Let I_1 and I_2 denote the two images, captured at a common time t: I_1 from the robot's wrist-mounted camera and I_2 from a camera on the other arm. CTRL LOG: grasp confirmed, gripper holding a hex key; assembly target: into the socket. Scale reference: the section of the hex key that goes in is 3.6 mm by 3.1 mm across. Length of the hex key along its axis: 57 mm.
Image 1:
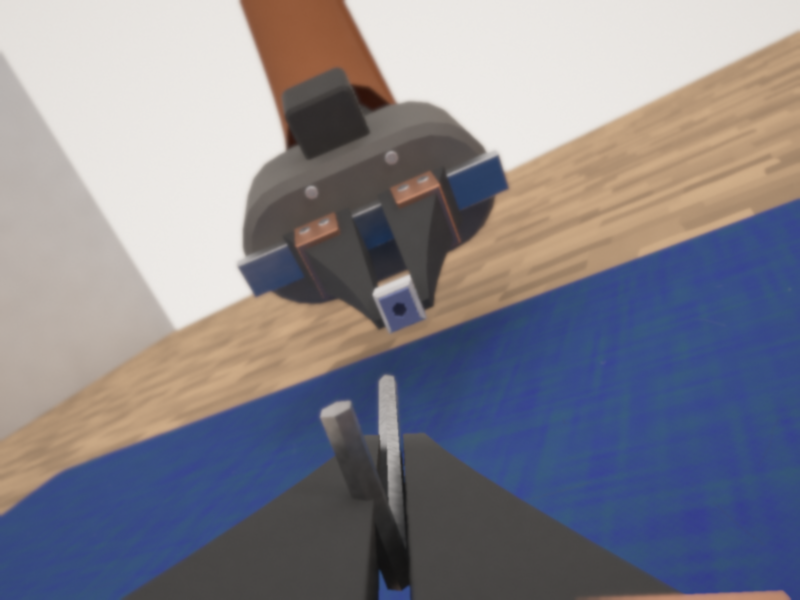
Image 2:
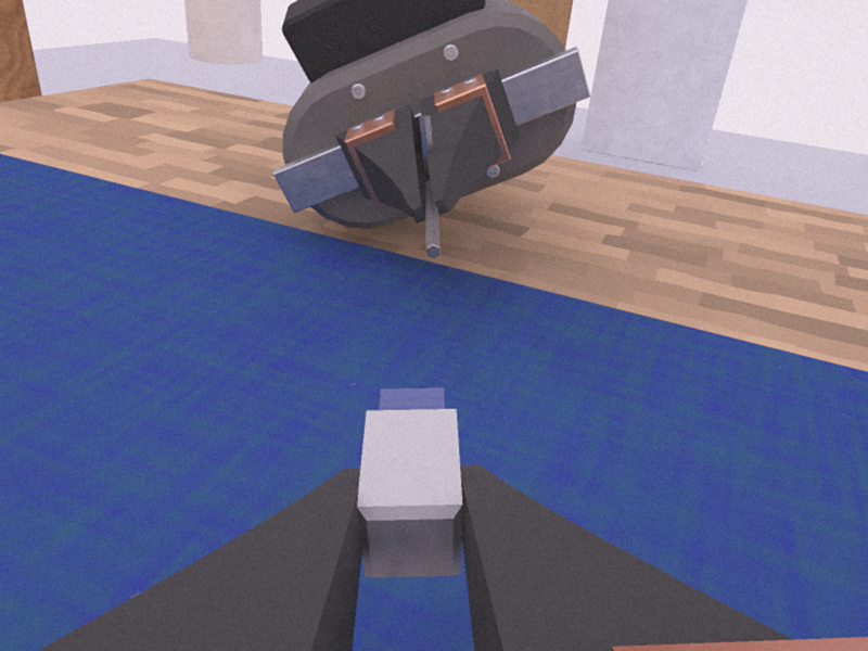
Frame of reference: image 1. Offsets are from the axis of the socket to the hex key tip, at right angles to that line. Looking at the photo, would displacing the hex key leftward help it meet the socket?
No

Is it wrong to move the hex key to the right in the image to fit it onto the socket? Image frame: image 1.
No

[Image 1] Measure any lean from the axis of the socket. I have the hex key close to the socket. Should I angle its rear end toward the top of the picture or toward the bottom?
Top

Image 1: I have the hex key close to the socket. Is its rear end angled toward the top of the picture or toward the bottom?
Bottom

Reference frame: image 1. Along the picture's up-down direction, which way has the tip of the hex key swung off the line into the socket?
Upward

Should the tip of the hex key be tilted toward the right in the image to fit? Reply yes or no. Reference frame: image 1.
yes

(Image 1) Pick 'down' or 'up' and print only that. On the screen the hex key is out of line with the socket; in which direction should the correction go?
up

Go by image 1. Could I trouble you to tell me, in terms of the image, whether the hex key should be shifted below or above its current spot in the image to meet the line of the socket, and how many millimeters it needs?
Above, 5 mm
